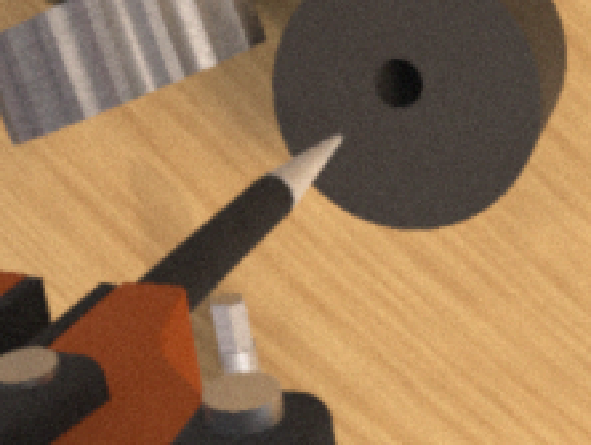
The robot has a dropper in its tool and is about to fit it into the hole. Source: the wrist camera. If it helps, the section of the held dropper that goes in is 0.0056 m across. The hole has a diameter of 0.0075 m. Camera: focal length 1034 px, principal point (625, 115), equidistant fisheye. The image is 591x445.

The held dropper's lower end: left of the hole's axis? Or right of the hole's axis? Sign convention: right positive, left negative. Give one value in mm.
-7

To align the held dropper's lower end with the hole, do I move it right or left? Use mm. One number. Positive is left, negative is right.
-7

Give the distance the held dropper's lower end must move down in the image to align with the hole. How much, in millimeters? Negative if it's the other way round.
-6

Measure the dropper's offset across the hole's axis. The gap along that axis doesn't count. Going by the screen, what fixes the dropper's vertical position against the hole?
Bring it higher

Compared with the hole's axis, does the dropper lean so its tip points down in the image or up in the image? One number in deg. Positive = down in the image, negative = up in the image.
0

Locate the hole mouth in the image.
(398, 83)

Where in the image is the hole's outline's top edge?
(397, 58)

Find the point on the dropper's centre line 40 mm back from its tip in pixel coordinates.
(226, 239)

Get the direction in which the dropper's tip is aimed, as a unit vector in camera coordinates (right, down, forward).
[0.05, -0.25, 0.97]

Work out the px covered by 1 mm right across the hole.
6.5

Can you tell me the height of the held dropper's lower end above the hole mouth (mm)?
8 mm

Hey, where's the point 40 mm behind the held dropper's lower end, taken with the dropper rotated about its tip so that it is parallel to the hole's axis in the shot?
(223, 239)
